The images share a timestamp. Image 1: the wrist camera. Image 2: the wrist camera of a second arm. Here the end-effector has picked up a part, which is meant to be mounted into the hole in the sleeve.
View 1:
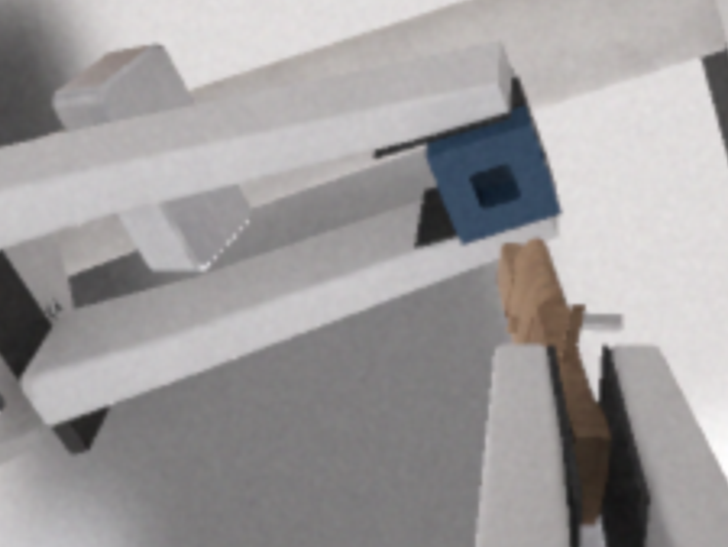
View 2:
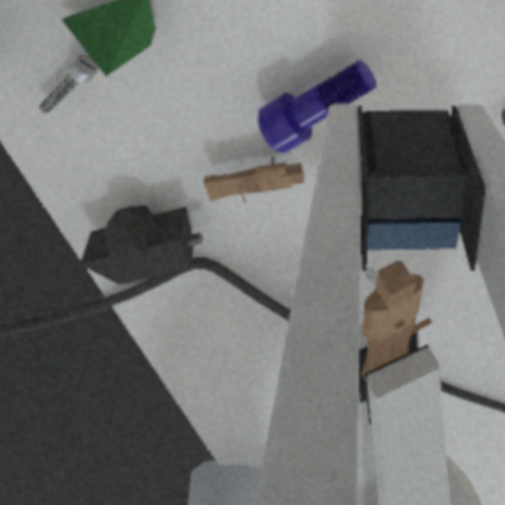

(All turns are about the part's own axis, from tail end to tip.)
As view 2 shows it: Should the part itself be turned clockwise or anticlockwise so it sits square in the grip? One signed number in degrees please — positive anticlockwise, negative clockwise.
-6
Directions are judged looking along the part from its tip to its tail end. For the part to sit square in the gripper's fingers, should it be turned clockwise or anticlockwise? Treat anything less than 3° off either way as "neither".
clockwise
